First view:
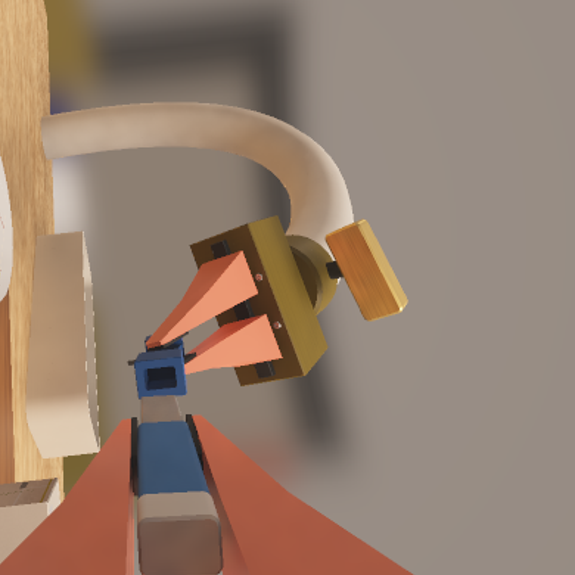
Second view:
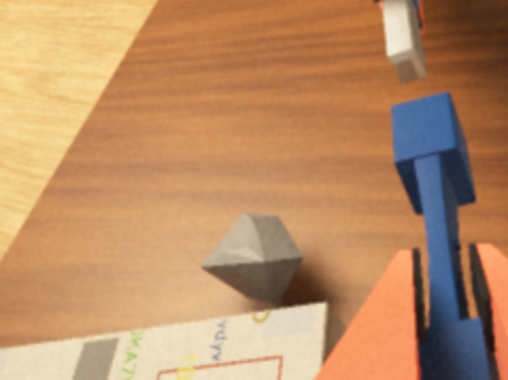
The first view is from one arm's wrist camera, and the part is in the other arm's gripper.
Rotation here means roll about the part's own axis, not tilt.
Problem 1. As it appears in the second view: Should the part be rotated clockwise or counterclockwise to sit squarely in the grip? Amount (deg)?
12° clockwise

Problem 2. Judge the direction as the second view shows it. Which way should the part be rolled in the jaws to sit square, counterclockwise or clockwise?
clockwise

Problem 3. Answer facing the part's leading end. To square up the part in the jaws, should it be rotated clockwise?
no
